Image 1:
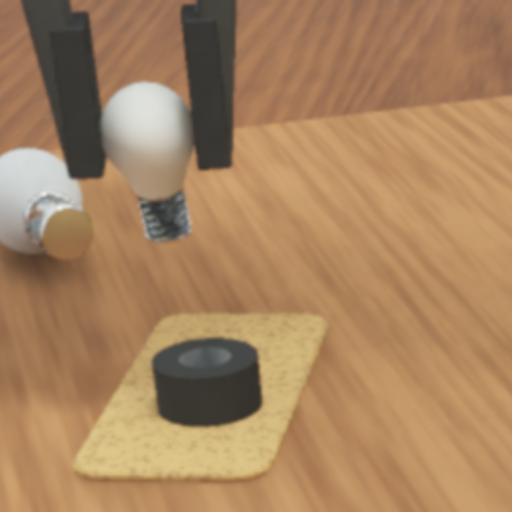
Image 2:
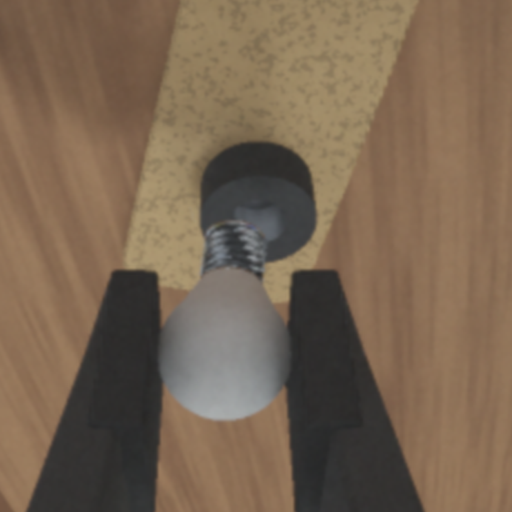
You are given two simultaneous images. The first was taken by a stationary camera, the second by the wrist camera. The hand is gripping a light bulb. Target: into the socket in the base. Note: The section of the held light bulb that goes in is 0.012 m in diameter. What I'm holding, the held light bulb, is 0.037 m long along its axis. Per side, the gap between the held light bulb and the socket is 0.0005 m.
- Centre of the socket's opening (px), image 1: [204, 357]
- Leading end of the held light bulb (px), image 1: [169, 233]
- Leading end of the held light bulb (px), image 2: [235, 238]
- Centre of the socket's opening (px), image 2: [258, 222]
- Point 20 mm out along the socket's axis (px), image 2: [261, 284]
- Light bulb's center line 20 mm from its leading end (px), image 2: [227, 324]
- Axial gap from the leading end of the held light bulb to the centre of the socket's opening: 26 mm
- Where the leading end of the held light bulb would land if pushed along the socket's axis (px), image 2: [234, 156]
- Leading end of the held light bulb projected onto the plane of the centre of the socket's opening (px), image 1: [181, 332]

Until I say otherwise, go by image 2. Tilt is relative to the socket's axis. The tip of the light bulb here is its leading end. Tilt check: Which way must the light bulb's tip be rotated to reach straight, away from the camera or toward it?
The tip must be rotated 7° away from the camera.

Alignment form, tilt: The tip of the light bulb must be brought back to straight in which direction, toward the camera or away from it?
The tip must be brought back 7° away from the camera.

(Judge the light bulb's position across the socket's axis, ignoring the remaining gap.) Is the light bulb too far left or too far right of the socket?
left

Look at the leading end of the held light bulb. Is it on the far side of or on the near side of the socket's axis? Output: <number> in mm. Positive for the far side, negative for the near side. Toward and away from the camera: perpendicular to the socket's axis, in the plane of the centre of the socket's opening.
-19

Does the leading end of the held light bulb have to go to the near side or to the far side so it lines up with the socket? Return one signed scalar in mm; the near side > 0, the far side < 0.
-19

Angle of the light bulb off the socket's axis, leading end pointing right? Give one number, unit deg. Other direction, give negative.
+5

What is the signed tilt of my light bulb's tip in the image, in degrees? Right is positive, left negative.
5°

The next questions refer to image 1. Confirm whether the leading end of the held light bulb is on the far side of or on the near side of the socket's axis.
Far side

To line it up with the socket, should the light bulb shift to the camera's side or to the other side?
the camera's side

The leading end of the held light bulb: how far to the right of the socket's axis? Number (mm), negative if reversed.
-5

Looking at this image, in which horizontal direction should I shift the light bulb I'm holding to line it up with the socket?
To the right.
